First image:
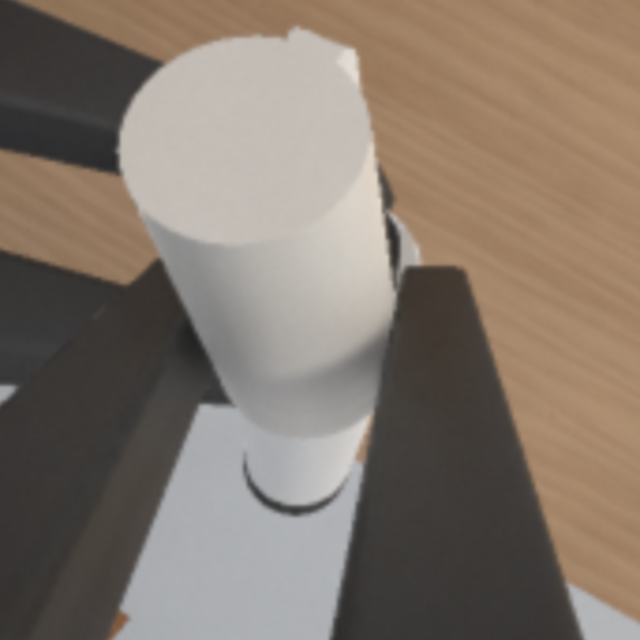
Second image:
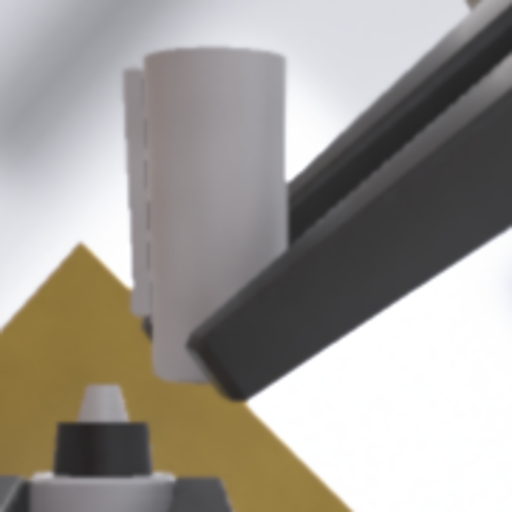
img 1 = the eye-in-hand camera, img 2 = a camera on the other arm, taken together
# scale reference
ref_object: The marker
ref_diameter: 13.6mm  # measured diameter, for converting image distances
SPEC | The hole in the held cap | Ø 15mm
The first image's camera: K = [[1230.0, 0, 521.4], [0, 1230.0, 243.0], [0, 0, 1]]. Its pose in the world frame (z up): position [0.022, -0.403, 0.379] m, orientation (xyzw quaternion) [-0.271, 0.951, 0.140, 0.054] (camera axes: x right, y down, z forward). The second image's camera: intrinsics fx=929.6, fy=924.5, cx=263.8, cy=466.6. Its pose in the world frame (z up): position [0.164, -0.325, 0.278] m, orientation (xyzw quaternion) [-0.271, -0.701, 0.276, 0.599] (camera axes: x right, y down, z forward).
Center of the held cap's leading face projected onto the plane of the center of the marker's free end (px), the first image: [309, 360]
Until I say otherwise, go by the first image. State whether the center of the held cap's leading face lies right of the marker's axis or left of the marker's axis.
Left
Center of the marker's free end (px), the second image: [103, 386]
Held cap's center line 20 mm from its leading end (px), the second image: [217, 224]
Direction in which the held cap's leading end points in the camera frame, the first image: [-0.03, 0.48, 0.88]
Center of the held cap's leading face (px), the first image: [311, 354]
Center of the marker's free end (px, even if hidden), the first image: [351, 226]
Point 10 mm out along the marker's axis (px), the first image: [360, 186]
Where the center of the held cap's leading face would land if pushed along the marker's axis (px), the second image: [220, 387]
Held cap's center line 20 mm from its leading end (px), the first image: [283, 263]
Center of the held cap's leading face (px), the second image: [220, 373]
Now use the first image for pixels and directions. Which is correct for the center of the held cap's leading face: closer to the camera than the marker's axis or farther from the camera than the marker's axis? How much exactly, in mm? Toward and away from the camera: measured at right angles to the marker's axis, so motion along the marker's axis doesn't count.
15.9 mm closer
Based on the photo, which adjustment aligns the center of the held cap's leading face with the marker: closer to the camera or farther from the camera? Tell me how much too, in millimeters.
15.9 mm farther
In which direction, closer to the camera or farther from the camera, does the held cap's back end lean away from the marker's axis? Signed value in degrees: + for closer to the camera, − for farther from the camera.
-4
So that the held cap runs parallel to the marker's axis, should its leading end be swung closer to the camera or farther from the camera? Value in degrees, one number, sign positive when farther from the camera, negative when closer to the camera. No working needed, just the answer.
4
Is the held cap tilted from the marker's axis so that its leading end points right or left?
Right
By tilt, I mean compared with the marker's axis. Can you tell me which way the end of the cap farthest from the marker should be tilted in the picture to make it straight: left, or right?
Right
